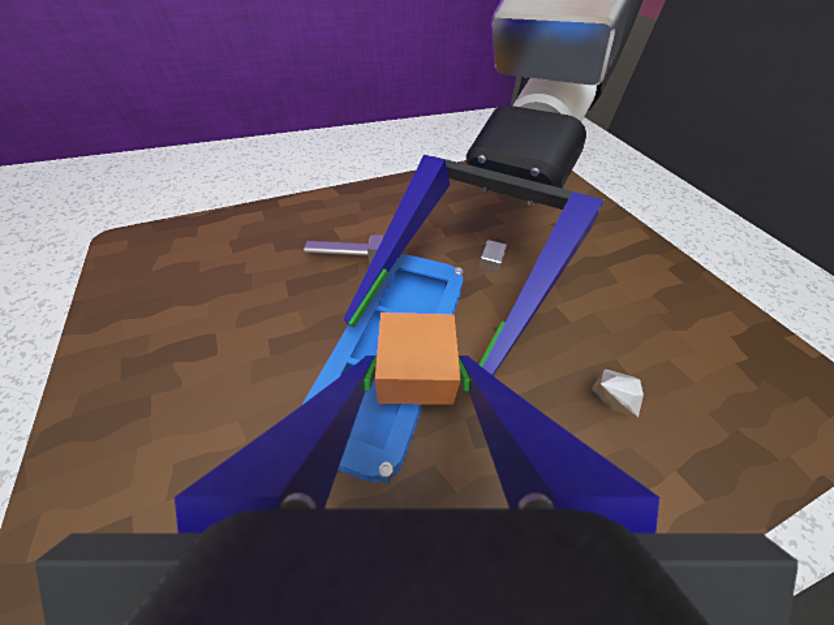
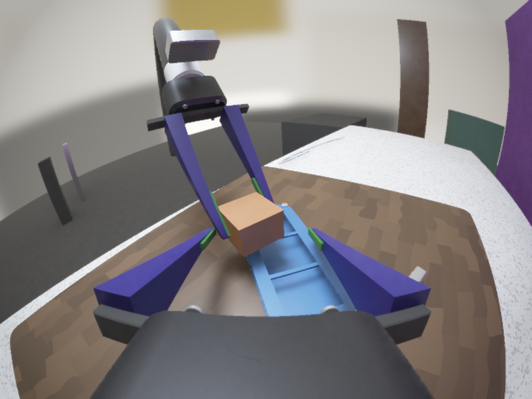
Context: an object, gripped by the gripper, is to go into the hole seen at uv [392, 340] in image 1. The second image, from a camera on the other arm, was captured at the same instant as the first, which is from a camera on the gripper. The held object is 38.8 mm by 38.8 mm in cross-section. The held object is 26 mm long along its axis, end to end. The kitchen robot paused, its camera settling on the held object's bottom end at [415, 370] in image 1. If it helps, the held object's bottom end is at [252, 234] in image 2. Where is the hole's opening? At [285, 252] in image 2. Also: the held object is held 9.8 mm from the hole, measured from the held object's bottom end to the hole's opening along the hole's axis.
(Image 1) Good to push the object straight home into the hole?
Not yet. Turn the object 19° clockwise, as seen from its tail end. Shift the object 13 mm to the left and 27 mm away from the viewer. Then guide it straight in.
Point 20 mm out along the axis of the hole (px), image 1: [390, 321]
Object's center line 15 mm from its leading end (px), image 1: [416, 356]
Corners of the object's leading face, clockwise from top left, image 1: [382, 340], [448, 342], [453, 404], [377, 403]
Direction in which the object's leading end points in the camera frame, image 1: [-0.04, 0.64, 0.77]
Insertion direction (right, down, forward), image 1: [-0.02, 0.62, 0.78]
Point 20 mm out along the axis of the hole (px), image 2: [284, 233]
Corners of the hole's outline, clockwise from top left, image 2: [256, 243], [297, 233], [317, 261], [268, 275]
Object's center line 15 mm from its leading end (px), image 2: [250, 220]
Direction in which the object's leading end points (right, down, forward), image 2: [0.07, 0.86, 0.51]
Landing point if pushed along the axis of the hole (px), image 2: [253, 243]
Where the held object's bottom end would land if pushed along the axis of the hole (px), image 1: [415, 378]
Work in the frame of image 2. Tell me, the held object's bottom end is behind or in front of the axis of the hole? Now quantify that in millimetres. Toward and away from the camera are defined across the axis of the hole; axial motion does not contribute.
14 mm behind
